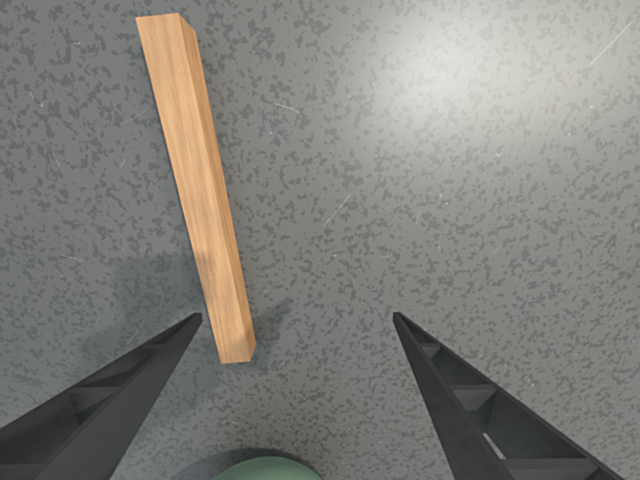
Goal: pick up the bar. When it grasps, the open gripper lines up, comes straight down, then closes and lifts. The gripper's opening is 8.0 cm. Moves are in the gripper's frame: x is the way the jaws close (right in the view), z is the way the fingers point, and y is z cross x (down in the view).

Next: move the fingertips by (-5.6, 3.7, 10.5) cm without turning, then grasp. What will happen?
It's held firmly, and lifts cleanly.

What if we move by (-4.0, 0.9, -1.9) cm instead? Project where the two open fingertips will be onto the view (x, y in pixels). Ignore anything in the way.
(68, 370) and (293, 369)

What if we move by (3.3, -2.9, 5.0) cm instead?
(291, 222) and (429, 222)

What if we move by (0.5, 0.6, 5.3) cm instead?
(249, 276) and (376, 276)

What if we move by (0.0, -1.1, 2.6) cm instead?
(221, 268) and (380, 268)

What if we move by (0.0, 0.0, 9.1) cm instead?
(253, 248) and (358, 248)

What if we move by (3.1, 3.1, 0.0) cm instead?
(279, 376) and (453, 375)

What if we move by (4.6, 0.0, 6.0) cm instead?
(313, 263) and (436, 263)

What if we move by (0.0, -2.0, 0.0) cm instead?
(195, 272) and (397, 272)
